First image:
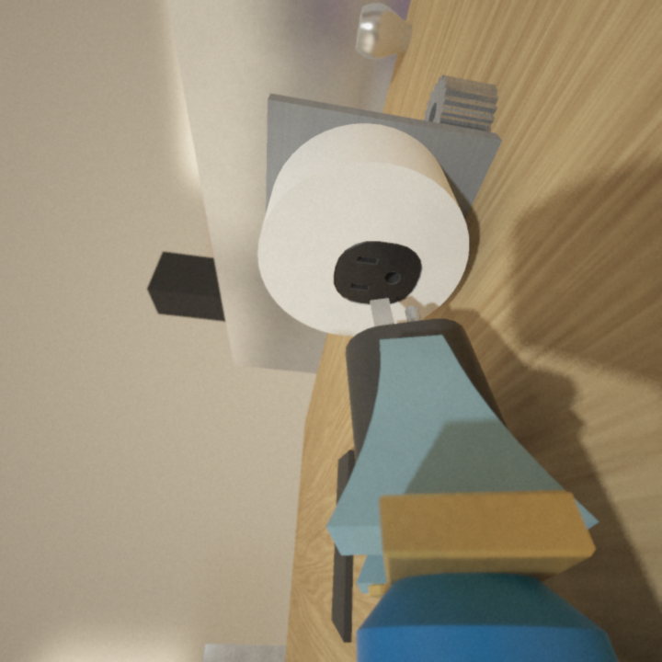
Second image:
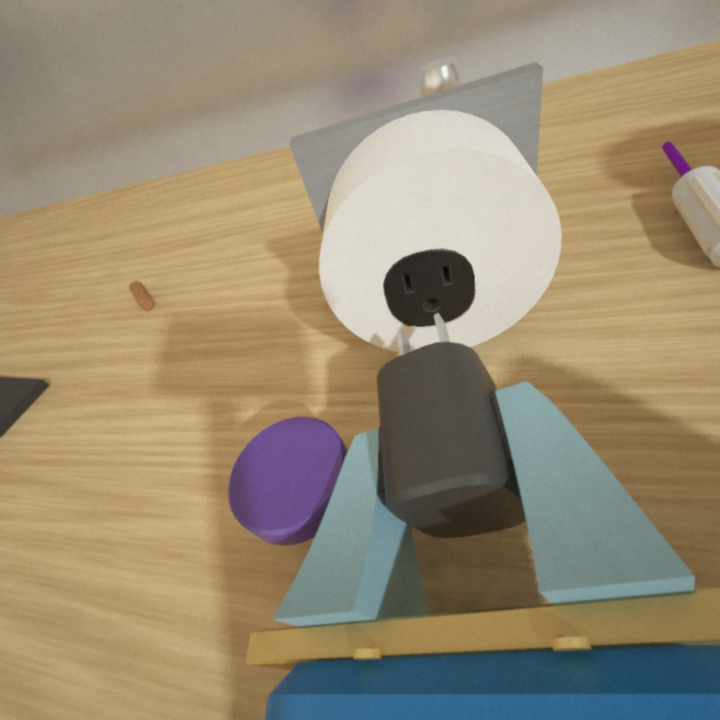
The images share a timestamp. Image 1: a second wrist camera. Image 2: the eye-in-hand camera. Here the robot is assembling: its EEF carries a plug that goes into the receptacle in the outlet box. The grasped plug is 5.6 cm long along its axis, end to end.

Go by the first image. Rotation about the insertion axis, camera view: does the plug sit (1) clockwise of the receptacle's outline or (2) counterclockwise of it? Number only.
2
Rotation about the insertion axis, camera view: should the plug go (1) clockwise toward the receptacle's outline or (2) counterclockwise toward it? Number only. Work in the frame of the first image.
1
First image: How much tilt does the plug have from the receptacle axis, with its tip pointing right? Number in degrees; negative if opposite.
-4
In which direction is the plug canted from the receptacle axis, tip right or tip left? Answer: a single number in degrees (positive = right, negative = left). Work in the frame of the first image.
-4
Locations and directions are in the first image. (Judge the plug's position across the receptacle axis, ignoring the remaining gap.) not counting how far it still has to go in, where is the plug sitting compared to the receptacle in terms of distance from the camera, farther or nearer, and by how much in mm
farther, 4.8 mm
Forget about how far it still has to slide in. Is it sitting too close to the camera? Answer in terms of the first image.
No
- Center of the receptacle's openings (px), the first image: (377, 276)
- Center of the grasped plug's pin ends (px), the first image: (394, 311)
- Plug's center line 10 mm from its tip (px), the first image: (399, 332)
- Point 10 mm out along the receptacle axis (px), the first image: (379, 294)
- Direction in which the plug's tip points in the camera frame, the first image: [-0.04, -0.72, 0.70]
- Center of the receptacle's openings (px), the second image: (429, 292)
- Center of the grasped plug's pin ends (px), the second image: (427, 336)
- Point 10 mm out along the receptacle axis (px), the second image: (432, 311)
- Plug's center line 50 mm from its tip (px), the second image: (458, 489)
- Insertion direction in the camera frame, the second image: [0.02, -0.74, 0.68]
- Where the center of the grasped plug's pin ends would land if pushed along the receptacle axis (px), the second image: (423, 307)
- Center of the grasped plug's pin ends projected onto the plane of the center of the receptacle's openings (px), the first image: (390, 284)
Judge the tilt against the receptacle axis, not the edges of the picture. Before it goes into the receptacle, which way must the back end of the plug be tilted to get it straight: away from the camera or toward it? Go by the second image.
The back end must be tilted 3° toward the camera.
